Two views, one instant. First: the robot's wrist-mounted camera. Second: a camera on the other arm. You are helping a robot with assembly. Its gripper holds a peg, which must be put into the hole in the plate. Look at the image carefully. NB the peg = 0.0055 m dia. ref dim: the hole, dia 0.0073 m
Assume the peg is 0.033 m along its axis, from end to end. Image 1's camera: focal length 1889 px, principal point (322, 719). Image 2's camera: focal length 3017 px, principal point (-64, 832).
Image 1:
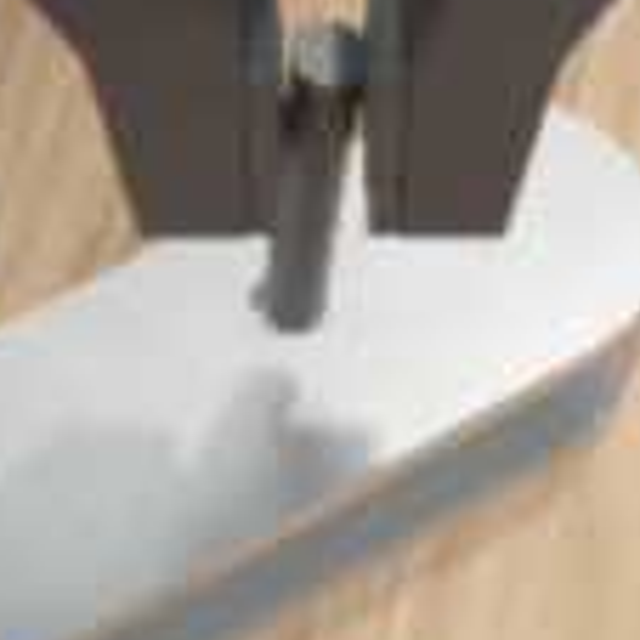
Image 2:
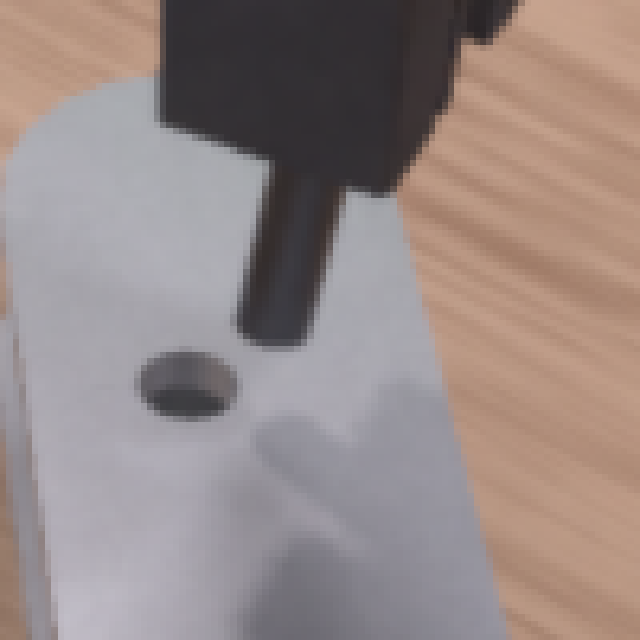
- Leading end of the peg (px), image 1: (291, 306)
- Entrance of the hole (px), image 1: (288, 303)
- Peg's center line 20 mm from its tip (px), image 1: (313, 166)
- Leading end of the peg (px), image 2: (272, 324)
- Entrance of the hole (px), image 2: (188, 385)
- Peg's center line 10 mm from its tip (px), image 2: (300, 206)
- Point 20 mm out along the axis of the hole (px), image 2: (208, 163)
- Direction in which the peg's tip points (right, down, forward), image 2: [-0.10, 0.66, 0.75]
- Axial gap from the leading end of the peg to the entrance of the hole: 0.0078 m
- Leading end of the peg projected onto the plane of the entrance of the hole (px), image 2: (262, 407)
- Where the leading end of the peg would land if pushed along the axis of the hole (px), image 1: (293, 357)
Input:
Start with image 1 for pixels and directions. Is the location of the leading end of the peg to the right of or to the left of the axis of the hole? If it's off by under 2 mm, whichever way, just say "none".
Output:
none
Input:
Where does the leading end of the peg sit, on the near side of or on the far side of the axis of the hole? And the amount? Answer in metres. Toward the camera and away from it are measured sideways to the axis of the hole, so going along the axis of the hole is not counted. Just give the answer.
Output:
0.0057 m to the near side
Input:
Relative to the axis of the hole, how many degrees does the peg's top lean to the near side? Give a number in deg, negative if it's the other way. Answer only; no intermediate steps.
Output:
4.0
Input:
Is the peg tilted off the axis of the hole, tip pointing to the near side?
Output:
No
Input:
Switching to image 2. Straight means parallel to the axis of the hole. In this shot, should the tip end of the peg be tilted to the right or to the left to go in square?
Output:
It should be tilted to the right.
